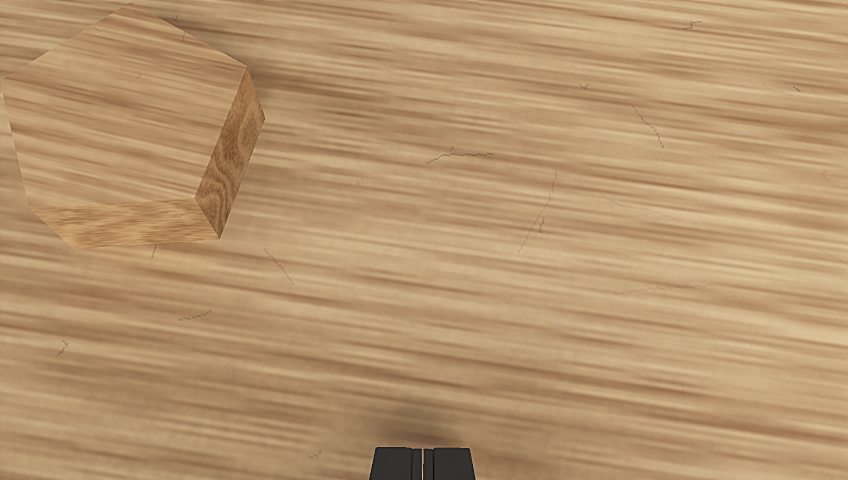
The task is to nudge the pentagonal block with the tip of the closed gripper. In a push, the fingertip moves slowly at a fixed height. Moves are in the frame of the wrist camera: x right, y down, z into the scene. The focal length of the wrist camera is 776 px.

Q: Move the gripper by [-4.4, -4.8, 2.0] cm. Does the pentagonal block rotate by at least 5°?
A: No.
